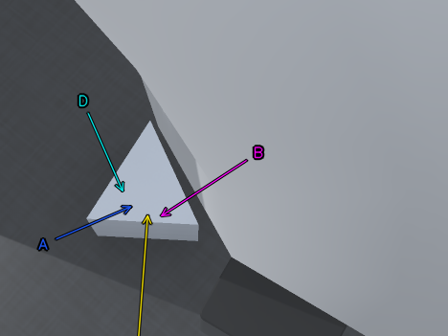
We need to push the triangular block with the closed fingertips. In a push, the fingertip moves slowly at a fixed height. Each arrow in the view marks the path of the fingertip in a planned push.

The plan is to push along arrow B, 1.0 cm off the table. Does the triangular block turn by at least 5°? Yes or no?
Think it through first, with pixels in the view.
The push goes from (246, 160) to (161, 215).
In the view, it goes mostly left.
The center of mass is at (147, 197).
The push's line passes below the center of mass.
Pushing left, below the center of mass, turns it clockwise.
Answer: Yes
